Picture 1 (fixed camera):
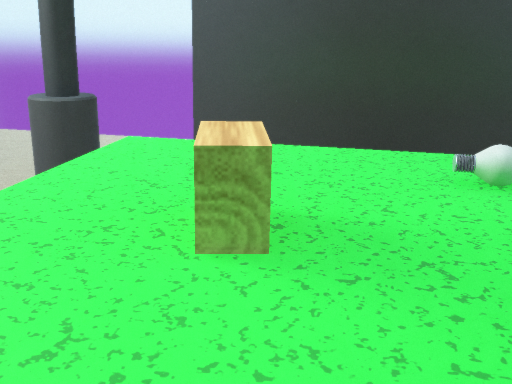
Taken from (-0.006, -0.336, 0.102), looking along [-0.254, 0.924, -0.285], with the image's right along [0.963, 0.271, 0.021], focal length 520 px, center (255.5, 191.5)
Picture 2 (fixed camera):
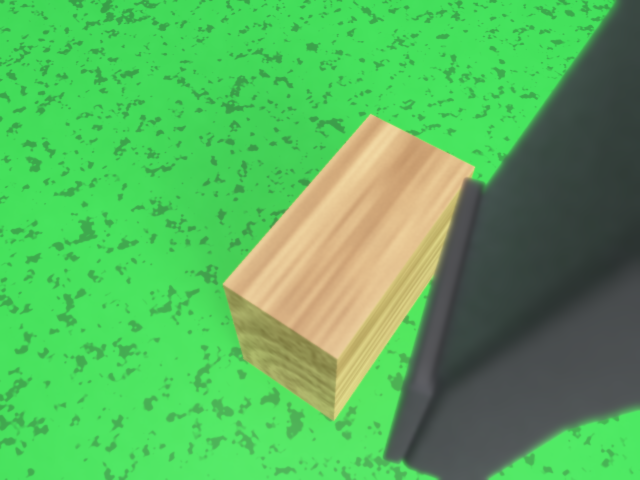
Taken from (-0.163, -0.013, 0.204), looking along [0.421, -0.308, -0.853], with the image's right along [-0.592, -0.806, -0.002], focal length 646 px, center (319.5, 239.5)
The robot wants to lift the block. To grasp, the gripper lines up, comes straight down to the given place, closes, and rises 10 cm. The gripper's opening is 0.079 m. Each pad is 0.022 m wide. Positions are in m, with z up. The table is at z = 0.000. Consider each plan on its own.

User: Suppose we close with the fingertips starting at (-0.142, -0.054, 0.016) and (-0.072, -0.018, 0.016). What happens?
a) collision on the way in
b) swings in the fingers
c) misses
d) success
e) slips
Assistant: e

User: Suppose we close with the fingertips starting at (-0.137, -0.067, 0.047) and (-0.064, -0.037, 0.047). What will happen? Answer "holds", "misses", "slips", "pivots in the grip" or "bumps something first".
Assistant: holds

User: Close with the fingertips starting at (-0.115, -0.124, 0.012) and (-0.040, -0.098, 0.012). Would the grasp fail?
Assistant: No.

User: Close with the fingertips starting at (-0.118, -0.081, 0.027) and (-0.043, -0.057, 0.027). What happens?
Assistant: It's held firmly, and lifts cleanly.

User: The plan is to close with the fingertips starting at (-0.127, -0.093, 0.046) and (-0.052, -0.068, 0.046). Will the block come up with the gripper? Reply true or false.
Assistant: true

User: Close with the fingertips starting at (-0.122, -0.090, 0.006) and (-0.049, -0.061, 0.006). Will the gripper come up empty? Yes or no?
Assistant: No

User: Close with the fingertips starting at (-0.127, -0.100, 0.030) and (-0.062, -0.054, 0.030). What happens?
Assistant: It's held firmly, and lifts cleanly.
